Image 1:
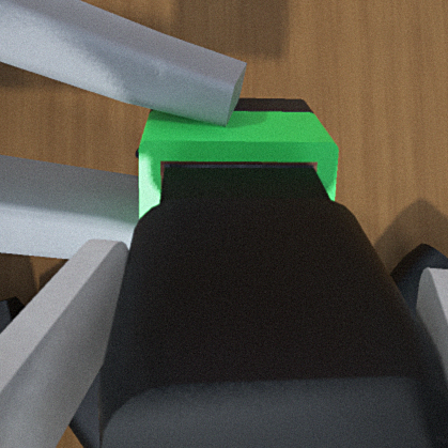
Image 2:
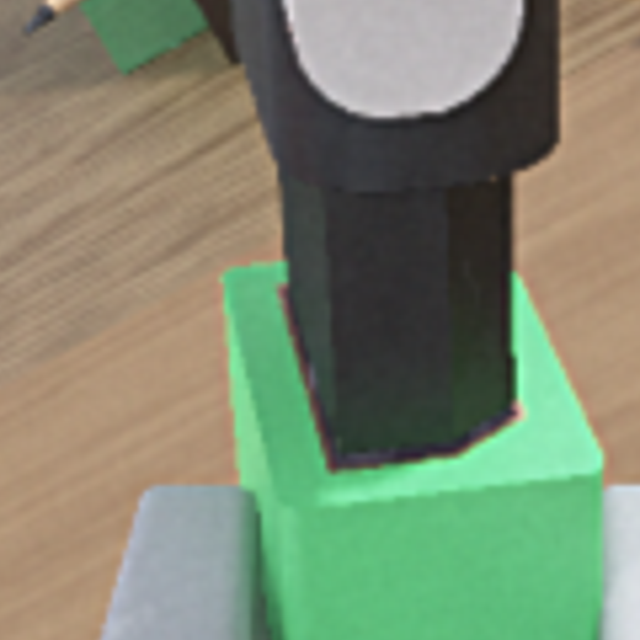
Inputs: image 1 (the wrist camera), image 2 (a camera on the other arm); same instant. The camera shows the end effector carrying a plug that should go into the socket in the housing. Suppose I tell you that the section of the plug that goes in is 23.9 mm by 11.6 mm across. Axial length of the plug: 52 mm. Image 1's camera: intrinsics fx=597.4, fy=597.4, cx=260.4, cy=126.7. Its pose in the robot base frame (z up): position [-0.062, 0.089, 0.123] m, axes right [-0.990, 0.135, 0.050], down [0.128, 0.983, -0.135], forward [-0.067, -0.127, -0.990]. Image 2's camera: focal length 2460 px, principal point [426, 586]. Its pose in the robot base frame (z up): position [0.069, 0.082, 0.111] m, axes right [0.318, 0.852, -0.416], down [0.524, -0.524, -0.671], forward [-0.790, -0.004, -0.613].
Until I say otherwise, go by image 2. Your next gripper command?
It's lined up and straight, so slide it straight in.
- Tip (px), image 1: [239, 200]
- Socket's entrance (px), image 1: [238, 198]
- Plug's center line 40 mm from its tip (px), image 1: [265, 362]
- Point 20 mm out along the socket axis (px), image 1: [248, 258]
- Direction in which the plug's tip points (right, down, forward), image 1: [-0.10, -0.28, 0.95]
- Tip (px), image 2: [400, 352]
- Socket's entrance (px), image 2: [399, 362]
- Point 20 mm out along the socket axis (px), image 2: [387, 67]
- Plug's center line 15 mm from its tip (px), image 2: [391, 134]
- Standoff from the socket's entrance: 1 mm
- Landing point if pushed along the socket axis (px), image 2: [400, 362]
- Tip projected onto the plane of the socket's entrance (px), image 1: [238, 199]
